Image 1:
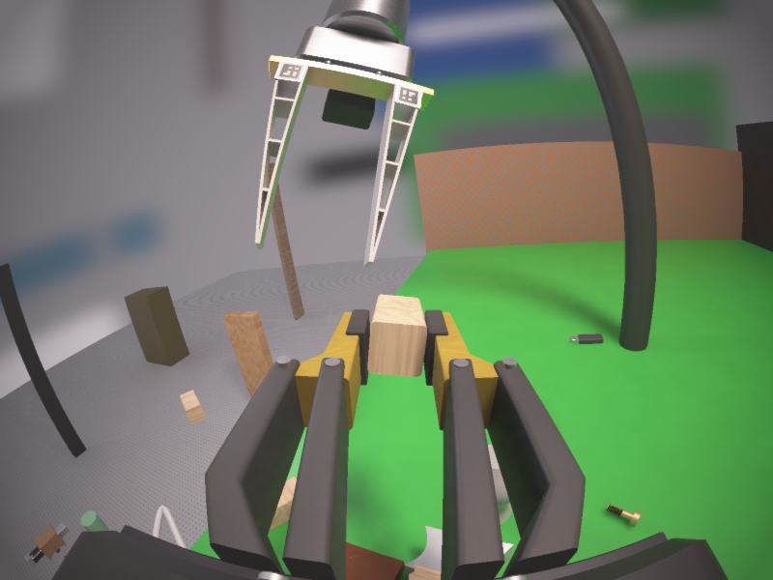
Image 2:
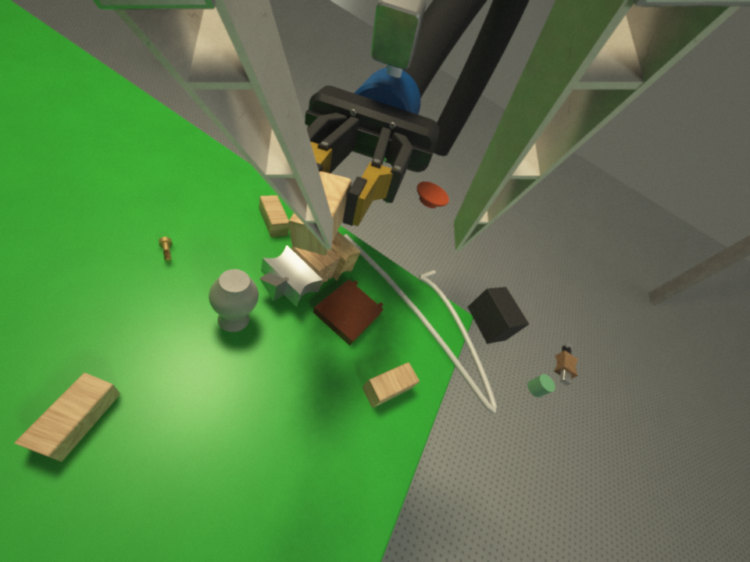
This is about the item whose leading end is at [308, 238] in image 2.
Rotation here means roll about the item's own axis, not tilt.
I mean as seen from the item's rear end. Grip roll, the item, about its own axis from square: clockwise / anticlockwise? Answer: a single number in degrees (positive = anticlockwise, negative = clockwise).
-5.1
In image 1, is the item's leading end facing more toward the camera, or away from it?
Away
